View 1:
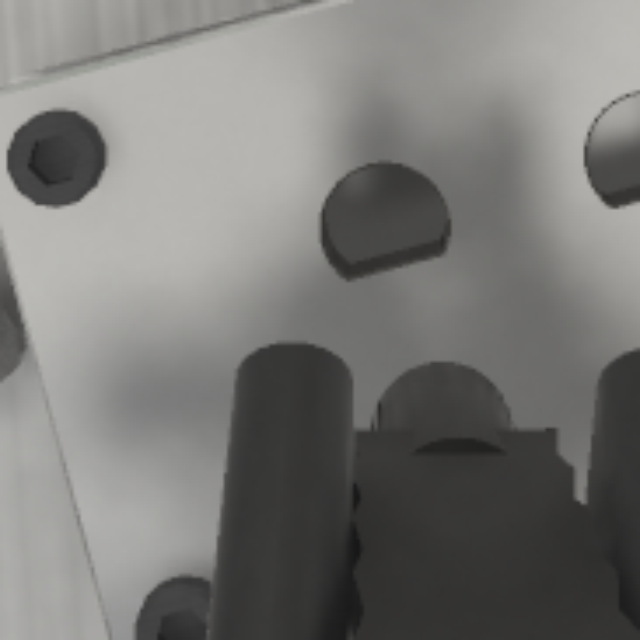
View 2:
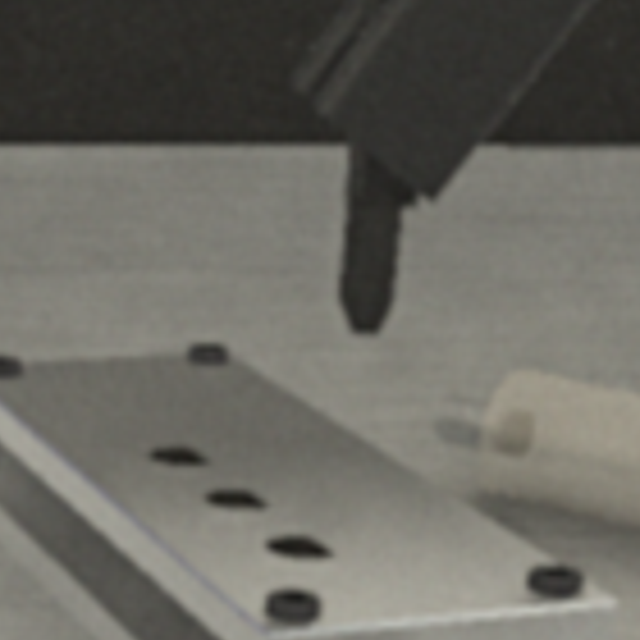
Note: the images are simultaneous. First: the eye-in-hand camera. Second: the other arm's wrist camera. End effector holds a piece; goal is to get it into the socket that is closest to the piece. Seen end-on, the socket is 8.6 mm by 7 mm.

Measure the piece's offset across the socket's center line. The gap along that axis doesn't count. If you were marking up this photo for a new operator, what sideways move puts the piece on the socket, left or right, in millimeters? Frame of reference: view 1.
Left, 3.3 mm

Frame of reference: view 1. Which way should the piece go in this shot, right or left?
It should go left.

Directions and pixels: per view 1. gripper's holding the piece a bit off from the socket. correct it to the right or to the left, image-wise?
to the left

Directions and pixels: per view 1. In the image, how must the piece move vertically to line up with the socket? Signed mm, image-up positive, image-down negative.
+5.7 mm

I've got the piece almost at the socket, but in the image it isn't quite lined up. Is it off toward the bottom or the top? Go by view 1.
bottom

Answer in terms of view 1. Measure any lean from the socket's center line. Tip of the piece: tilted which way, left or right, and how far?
2° to the left

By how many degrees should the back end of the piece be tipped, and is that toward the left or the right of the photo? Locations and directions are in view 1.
2°, toward the left.

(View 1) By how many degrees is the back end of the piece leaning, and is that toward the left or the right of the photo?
2°, toward the right.

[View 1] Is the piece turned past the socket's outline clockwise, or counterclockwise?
clockwise

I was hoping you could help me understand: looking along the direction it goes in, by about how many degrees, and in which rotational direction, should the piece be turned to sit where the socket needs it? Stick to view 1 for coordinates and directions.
16° counterclockwise

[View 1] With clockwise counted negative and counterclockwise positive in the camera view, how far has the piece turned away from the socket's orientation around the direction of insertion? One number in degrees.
-16°
